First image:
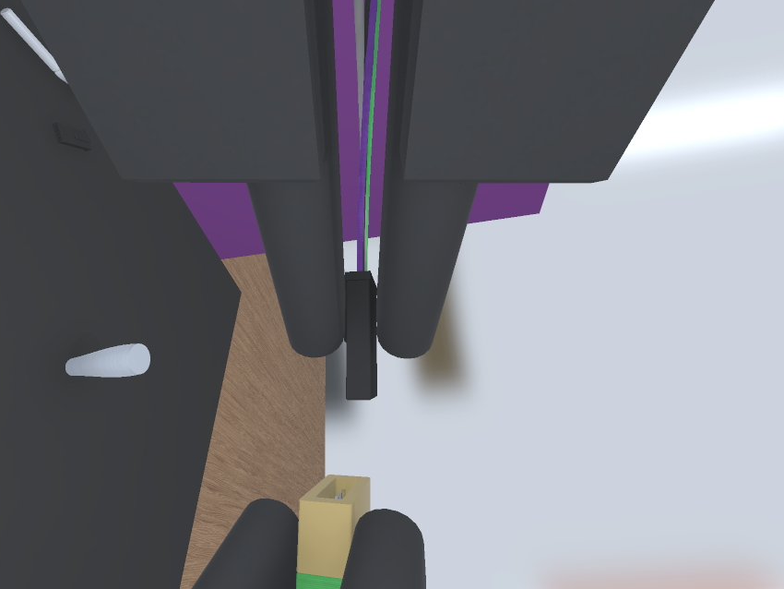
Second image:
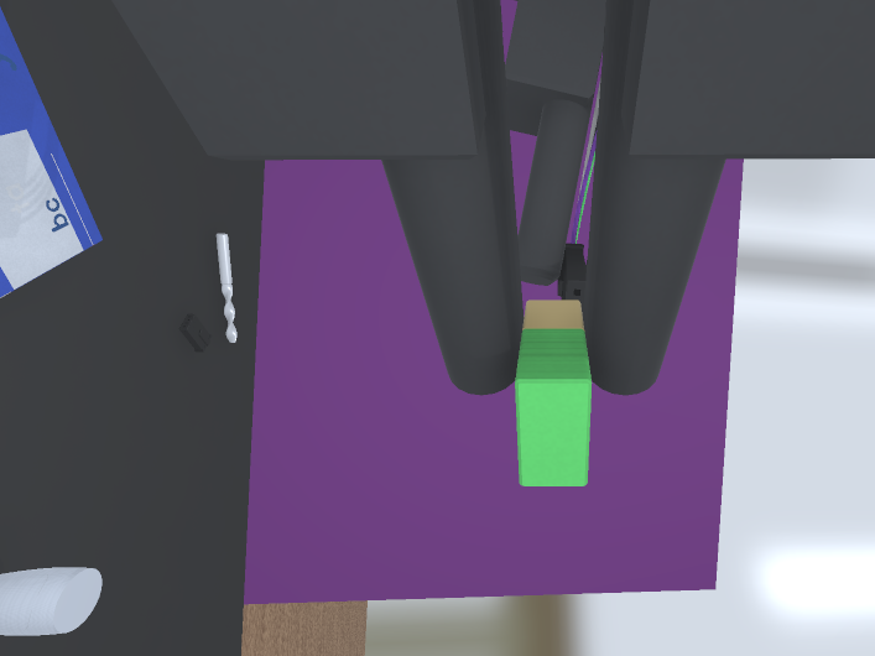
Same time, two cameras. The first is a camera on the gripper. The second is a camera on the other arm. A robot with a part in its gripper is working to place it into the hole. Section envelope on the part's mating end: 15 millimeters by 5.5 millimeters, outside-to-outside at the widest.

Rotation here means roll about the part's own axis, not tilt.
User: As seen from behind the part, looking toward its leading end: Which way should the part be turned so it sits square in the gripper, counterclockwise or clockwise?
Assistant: counterclockwise
